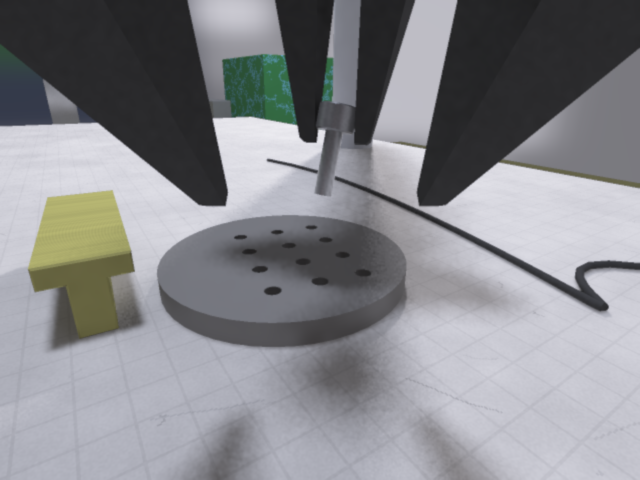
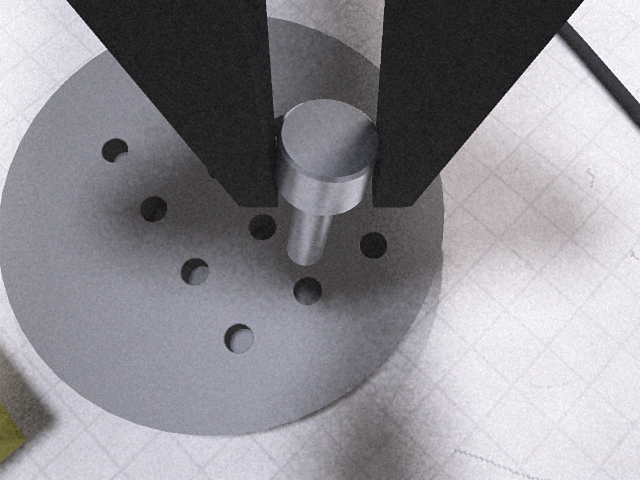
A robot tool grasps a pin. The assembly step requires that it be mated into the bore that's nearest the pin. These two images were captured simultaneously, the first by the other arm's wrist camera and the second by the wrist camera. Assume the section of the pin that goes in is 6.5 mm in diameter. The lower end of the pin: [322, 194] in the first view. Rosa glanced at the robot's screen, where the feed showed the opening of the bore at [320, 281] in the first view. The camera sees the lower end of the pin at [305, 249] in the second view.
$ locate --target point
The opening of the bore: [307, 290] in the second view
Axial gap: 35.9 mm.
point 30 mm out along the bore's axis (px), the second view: [302, 259]
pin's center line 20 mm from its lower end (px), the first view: [332, 139]
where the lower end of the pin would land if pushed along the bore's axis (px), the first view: [321, 281]
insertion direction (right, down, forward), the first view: [-0.01, 0.94, 0.35]

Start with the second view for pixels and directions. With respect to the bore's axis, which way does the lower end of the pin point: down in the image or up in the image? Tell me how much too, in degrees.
11.7 degrees down

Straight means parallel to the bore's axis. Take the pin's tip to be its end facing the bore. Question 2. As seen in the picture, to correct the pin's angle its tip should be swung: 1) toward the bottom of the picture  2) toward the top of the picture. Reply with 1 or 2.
2

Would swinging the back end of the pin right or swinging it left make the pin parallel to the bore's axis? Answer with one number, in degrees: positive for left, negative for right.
7.6

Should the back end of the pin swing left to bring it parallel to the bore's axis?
yes
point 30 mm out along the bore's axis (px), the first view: [320, 210]

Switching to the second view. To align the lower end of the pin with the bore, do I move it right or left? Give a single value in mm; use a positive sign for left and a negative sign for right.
0.6
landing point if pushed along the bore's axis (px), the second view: [310, 289]
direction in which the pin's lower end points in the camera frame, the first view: [-0.18, 0.97, 0.18]
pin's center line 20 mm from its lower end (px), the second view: [318, 188]
